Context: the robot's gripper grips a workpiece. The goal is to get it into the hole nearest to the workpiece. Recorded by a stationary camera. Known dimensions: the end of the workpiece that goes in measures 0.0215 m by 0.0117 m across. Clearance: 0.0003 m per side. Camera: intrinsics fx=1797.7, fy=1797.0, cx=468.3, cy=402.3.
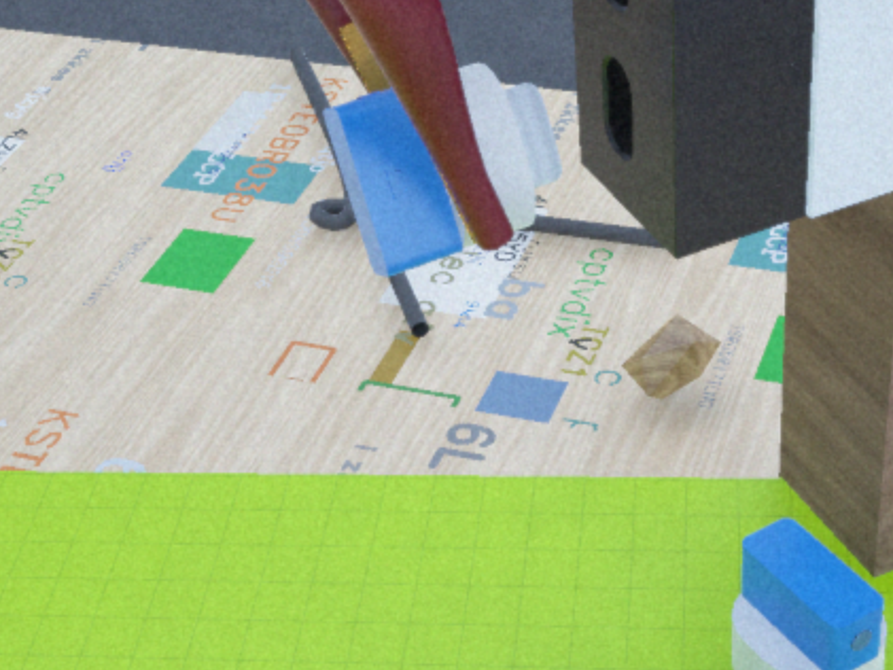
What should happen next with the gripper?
Tilt the workpiece's tail end 3 degrees to the near side, pivoting on its tip. Twist it 29 degrees clockwise, as seen from its tail end. Then slide it straight in.
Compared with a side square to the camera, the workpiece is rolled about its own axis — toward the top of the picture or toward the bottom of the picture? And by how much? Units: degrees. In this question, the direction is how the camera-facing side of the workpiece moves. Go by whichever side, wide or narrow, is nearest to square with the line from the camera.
down, 5 degrees
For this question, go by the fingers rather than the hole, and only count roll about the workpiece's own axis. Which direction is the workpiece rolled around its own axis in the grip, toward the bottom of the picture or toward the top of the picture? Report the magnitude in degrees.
up, 29 degrees
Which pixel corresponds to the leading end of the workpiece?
(544,131)
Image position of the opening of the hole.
(617,108)
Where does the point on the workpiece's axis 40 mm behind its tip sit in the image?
(367,189)
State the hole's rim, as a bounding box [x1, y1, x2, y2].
[603, 59, 631, 156]
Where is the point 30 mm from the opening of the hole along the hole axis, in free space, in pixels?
(490,147)
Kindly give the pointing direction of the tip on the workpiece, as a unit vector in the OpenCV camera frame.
[0.92, -0.33, 0.21]
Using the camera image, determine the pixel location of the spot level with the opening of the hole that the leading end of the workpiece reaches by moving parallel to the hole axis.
(617,108)
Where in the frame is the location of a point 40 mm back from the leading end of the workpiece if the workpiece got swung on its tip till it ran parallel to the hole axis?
(368,184)
